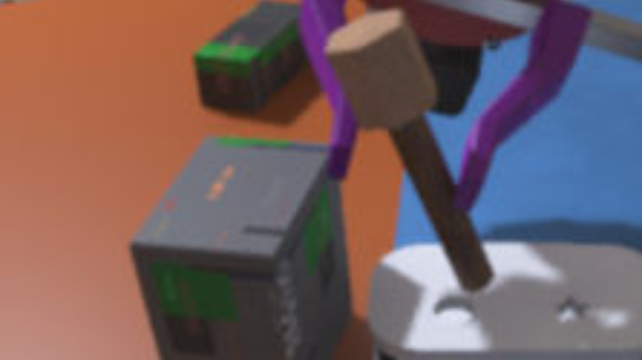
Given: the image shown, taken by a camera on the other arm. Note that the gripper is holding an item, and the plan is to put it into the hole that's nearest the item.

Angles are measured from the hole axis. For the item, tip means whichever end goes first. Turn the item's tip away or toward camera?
away
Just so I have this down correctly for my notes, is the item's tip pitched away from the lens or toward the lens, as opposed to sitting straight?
Toward
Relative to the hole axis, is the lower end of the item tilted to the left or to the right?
right
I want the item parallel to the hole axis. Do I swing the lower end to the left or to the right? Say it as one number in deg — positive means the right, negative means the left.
-20
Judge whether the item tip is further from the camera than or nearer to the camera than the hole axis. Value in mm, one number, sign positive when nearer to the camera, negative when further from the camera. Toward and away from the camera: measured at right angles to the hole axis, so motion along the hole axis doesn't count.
-2
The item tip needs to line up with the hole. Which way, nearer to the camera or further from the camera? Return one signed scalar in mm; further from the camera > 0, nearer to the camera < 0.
-2
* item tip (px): (478, 282)
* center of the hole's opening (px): (454, 309)
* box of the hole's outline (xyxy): [433, 296, 474, 322]
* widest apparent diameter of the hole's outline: 41 px
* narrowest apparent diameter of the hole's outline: 26 px
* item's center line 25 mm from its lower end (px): (443, 204)
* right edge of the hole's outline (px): (474, 309)
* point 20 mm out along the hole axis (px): (453, 247)
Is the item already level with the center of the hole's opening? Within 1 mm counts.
no
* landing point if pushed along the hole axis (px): (478, 305)
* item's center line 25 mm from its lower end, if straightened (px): (478, 201)
